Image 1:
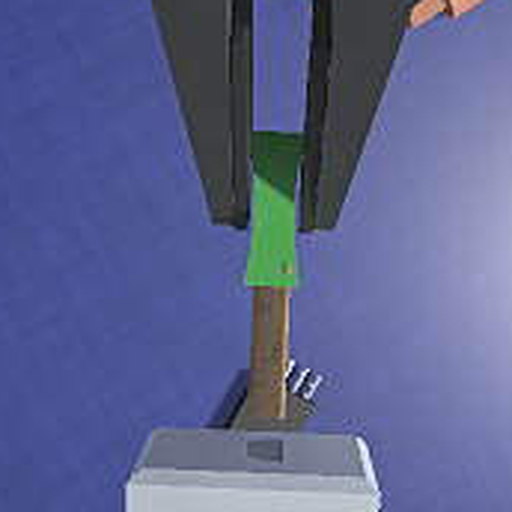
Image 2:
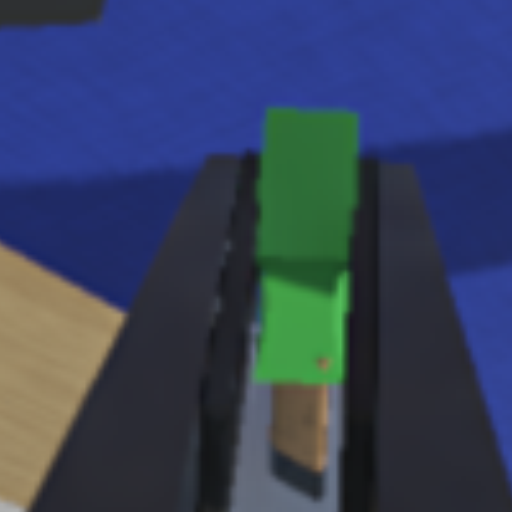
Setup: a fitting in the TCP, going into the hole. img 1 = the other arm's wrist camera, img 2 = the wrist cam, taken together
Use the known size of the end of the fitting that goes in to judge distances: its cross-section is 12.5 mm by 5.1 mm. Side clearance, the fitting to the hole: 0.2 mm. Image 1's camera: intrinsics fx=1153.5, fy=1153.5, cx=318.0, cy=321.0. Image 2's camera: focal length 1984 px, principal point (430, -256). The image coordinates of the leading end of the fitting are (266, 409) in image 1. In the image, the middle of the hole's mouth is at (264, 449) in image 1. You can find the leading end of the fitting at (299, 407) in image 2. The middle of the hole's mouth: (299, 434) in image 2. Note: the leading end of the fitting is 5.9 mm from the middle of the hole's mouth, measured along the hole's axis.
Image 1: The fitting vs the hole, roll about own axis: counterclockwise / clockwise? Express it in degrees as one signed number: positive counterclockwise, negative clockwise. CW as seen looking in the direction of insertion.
0
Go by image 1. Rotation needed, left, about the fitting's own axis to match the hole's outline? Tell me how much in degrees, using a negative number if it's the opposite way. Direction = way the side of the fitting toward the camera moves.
0
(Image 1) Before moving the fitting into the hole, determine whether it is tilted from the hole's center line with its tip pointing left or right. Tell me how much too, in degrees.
0°
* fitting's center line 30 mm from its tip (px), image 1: (275, 200)
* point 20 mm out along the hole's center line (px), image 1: (271, 312)
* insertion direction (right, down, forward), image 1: [-0.05, 0.99, 0.16]
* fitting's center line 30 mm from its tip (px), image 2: (305, 242)
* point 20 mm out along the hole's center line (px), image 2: (303, 334)
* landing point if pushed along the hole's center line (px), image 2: (298, 434)
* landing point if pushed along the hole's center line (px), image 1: (264, 449)
